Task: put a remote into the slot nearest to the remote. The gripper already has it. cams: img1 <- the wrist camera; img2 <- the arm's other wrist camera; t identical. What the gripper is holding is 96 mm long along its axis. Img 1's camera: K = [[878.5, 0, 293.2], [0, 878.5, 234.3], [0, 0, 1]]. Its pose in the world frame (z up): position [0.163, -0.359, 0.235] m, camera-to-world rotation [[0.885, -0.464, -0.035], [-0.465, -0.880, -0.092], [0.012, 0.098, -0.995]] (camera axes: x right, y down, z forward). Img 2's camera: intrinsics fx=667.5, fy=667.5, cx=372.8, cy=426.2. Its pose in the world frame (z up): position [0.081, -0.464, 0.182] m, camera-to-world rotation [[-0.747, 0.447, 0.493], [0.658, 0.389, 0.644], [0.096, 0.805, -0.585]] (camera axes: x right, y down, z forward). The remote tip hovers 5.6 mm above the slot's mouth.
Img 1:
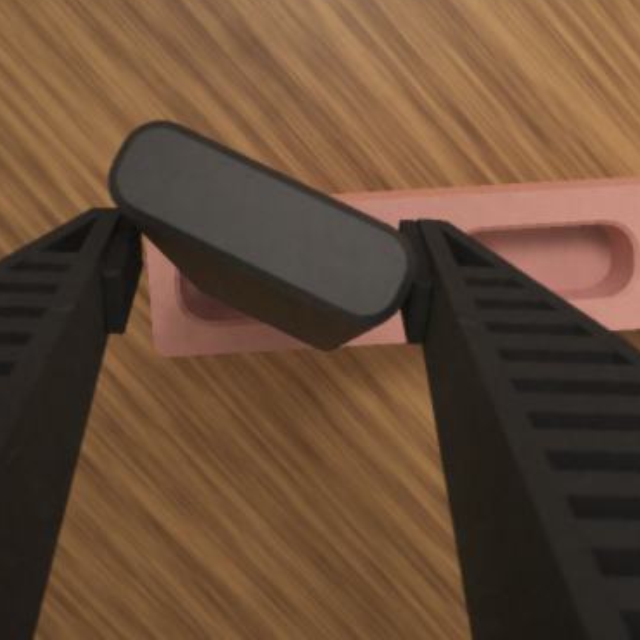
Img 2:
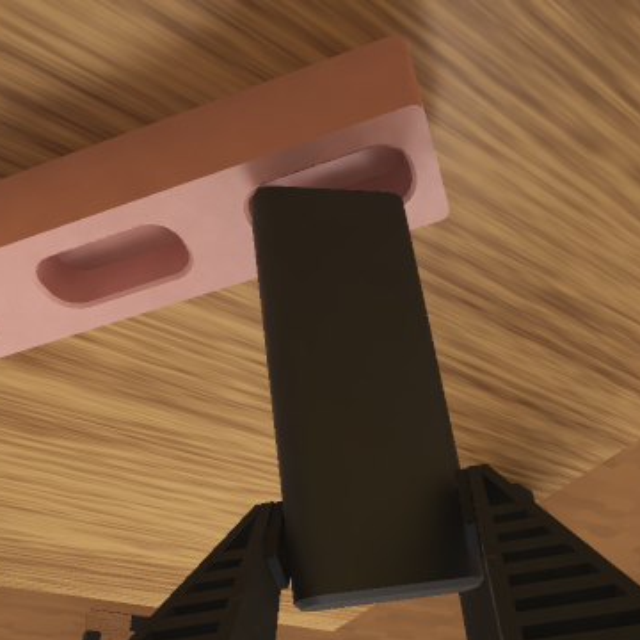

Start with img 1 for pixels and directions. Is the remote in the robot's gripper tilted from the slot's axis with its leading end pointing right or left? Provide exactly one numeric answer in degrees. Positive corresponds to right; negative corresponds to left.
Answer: 0
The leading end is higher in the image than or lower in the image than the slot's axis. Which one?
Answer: Lower
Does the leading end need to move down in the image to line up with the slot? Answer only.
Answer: No
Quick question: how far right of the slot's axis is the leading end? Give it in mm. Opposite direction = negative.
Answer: 0.2
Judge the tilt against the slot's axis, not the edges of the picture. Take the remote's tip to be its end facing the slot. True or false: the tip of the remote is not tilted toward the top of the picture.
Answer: True
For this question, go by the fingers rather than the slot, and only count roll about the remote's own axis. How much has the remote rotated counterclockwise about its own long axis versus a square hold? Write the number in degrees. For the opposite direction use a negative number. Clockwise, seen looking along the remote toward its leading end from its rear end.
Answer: -24
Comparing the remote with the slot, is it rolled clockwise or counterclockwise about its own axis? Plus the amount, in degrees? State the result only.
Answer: 30° clockwise
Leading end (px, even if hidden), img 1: (272, 295)
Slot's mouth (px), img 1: (271, 281)
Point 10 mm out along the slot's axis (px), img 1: (271, 288)
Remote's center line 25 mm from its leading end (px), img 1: (270, 283)
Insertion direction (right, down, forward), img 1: [-0.01, -0.10, 1.00]
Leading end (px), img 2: (327, 203)
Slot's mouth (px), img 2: (330, 197)
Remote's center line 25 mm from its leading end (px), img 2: (341, 288)
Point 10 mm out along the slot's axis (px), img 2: (332, 221)
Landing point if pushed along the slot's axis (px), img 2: (326, 189)
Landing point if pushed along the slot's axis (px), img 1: (272, 291)
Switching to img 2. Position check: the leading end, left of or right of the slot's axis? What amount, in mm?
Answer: 0.7 mm left
